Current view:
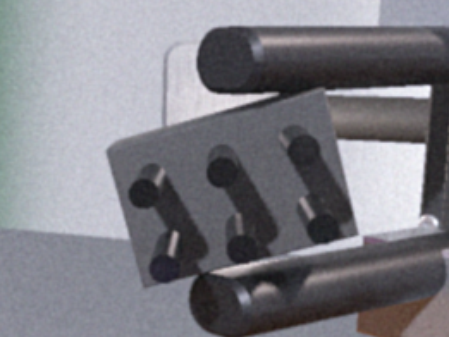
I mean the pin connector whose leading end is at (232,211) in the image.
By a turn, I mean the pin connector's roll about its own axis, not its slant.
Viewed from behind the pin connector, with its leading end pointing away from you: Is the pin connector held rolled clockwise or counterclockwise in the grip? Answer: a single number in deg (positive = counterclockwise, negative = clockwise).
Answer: -16

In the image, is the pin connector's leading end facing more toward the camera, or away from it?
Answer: toward
